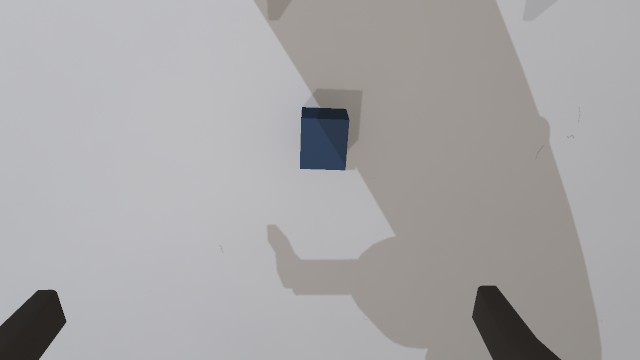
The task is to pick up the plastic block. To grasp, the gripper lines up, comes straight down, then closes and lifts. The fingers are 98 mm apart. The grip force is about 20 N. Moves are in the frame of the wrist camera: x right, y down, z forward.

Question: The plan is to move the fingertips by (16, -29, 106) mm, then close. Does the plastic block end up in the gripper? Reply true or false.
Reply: false

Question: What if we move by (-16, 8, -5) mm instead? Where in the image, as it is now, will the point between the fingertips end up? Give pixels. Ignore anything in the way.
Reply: (197, 348)

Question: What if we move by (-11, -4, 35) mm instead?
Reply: (249, 259)

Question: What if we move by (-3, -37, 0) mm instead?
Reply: (257, 148)

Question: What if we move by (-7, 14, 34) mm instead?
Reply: (259, 318)

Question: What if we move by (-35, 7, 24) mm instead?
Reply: (161, 304)

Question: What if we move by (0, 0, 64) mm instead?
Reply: (289, 256)

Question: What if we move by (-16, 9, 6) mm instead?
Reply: (208, 334)

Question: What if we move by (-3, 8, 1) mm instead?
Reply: (257, 336)
